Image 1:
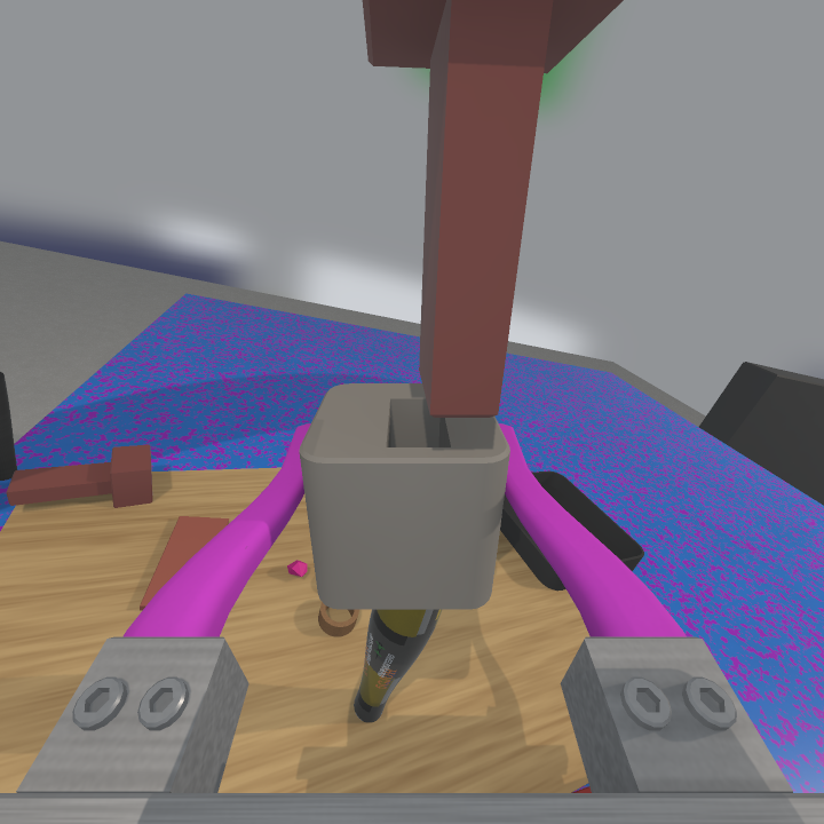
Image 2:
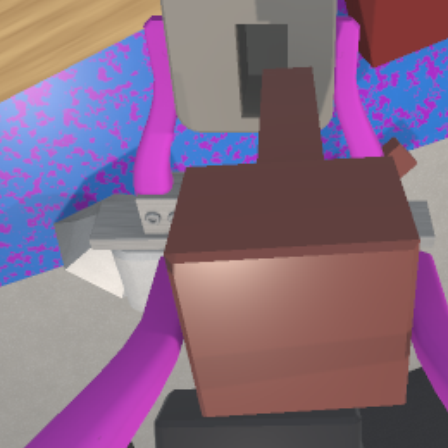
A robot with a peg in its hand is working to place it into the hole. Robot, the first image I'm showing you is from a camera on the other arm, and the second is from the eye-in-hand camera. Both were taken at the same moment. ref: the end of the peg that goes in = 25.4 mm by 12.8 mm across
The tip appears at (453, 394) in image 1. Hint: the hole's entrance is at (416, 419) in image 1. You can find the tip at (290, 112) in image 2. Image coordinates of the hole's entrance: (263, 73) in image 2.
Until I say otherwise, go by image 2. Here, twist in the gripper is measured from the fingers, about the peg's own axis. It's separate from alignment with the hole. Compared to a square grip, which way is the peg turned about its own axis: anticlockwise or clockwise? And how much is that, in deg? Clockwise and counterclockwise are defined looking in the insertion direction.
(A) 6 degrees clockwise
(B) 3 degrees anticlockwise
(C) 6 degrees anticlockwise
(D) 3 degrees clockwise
B
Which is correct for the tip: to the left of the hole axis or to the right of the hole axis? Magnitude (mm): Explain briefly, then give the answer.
Tip at (290, 112), hole at (263, 73)
Gap along the axis ≈ 9.8 mm
Pushed straight in, it lands at (290, 98)
Its miss has a component of 28.7 px to the right
Scale that way ≈ 3.56 px/mm
Offset = 28.7 / 3.56 = 8.1 mm
Final answer: 8.1 mm right
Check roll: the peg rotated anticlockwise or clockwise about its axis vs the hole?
Anticlockwise
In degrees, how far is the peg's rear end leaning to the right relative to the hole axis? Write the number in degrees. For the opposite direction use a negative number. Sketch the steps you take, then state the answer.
Tip at (290, 112)
50 mm back along its center line: (294, 212)
If it were straight, that would be at (289, 213)
The difference has a component of 4.8 px to the right
At about 4.88 px/mm, that's 4.8 / 4.88 = 1.0 mm
Its rear end leans asin(1.0 / 50) = 1° that way, so its tip points to the left
Final answer: 1
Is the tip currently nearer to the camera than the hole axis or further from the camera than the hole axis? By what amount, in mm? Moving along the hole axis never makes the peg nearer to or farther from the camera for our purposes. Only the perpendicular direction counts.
6.6 mm further
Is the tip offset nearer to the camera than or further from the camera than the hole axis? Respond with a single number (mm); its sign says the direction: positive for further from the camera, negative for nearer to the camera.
6.6
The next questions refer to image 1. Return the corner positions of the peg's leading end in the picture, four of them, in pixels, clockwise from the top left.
(423, 375), (467, 375), (490, 417), (434, 417)
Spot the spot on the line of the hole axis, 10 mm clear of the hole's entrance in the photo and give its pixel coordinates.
(417, 381)
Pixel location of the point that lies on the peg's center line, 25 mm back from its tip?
(462, 272)
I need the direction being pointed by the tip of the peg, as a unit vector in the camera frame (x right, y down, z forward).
[-0.02, 0.91, 0.42]
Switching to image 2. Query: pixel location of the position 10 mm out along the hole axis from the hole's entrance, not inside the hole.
(261, 86)
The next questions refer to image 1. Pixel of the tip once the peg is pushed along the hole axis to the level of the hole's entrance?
(450, 434)
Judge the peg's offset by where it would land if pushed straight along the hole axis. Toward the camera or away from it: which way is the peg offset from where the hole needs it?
Toward
